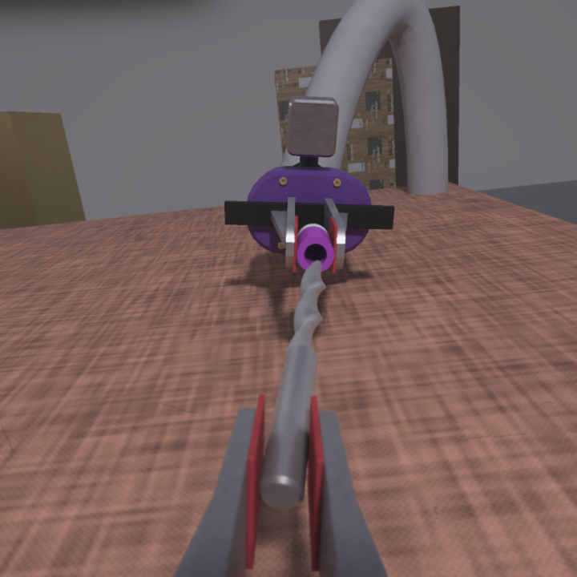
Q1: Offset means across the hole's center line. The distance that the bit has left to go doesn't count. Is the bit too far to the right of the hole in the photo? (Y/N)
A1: N
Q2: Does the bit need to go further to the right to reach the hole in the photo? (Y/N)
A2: Y
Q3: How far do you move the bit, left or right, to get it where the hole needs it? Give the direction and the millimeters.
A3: 0.7 mm right
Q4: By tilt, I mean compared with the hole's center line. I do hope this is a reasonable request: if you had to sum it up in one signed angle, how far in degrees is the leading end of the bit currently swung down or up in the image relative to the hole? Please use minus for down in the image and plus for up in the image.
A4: +10.2°
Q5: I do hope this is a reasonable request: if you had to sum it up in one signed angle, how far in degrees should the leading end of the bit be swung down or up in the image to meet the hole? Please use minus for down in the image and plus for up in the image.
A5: -10.2°
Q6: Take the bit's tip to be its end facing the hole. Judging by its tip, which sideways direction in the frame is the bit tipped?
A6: Right
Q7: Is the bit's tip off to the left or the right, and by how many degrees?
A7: The right, 5.8°
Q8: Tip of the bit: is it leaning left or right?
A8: Right.
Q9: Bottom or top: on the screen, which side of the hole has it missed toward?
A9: bottom
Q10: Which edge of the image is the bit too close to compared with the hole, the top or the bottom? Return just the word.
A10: bottom
